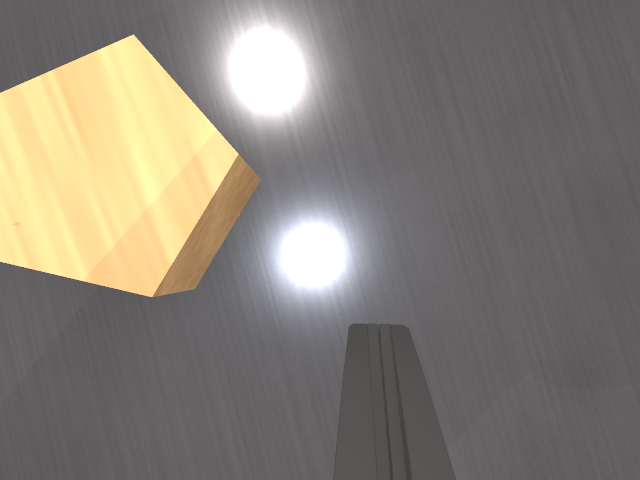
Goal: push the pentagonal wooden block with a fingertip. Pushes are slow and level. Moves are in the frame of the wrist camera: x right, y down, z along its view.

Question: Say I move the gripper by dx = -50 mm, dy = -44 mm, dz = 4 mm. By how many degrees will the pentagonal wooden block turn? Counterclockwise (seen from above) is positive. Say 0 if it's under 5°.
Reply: 24
